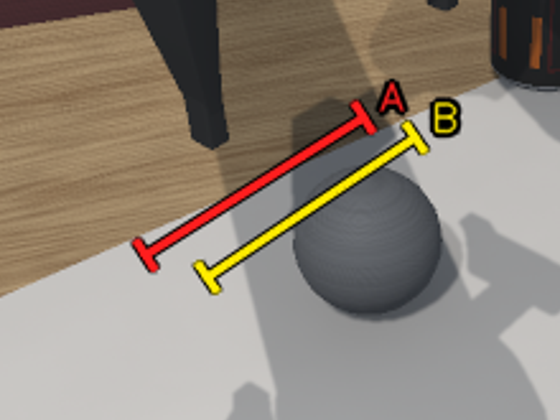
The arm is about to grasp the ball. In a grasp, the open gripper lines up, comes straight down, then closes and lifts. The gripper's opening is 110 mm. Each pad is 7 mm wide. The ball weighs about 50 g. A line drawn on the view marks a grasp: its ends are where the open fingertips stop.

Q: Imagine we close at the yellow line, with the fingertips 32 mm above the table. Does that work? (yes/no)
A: no
